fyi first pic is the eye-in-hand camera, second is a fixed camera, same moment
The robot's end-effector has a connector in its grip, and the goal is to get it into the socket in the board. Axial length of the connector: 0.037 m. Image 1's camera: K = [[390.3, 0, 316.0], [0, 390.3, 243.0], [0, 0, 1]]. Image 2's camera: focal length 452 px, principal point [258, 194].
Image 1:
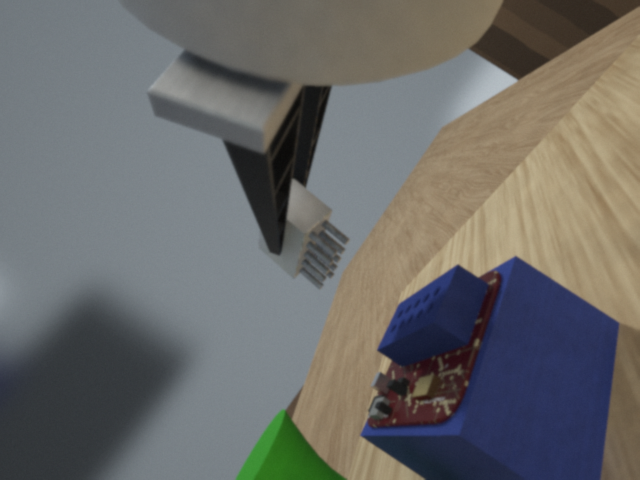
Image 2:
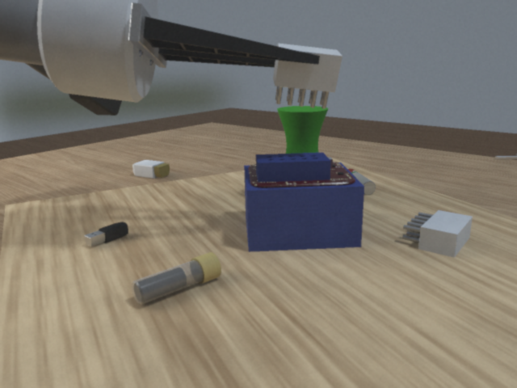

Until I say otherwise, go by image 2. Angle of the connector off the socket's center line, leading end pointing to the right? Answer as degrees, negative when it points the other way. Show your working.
Leading end at [300, 103]
30 mm back along its center line: [307, 60]
If it were straight, that would be at [300, 59]
The difference has a component of 6.9 px to the right
At about 1.49 px/mm, that's 6.9 / 1.49 = 4.6 mm
Its back end leans asin(4.6 / 30) = 9° that way, so its leading end points to the left
=> -9
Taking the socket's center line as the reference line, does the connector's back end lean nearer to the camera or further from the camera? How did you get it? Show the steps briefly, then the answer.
If it were straight, the connector would be seen about 84° from end-on
It's seen about 73° from end-on
Its back end leans 84 - 73 = 11° nearer to the camera, so its leading end points further from the camera
=> Nearer
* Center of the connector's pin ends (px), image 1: [333, 266]
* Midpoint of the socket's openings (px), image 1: [413, 311]
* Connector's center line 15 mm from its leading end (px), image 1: [308, 244]
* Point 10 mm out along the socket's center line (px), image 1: [393, 298]
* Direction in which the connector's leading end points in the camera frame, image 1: [0.74, 0.63, -0.24]
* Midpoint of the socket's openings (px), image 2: [291, 157]
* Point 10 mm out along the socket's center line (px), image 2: [291, 143]
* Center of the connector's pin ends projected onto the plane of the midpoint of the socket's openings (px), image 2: [299, 157]
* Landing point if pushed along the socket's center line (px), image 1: [407, 314]
